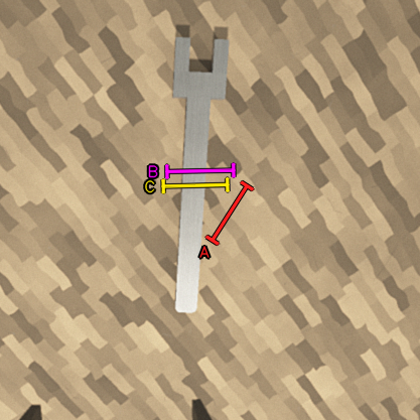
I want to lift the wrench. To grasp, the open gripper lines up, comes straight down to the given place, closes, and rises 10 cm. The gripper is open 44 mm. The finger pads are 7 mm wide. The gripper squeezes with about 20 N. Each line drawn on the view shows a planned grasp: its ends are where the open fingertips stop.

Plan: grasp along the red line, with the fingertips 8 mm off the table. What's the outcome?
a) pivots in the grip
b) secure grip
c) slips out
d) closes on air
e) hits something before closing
d
